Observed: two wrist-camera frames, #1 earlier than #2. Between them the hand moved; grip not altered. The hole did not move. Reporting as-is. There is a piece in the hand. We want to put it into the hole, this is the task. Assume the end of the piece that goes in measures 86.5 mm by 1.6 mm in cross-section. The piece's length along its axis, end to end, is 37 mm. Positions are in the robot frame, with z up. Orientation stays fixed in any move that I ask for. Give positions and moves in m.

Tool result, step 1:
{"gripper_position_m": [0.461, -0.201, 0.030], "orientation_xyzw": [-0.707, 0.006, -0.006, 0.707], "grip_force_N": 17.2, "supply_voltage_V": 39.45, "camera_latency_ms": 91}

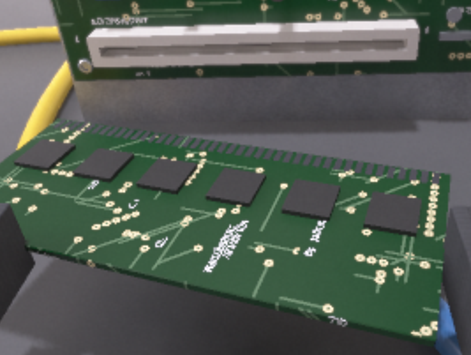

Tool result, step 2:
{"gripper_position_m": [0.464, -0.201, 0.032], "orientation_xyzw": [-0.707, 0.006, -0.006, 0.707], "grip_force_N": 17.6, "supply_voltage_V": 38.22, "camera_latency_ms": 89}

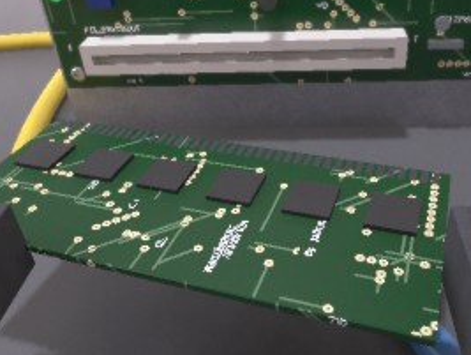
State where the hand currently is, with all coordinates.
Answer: [0.464, -0.201, 0.032]

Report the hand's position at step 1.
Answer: [0.461, -0.201, 0.030]
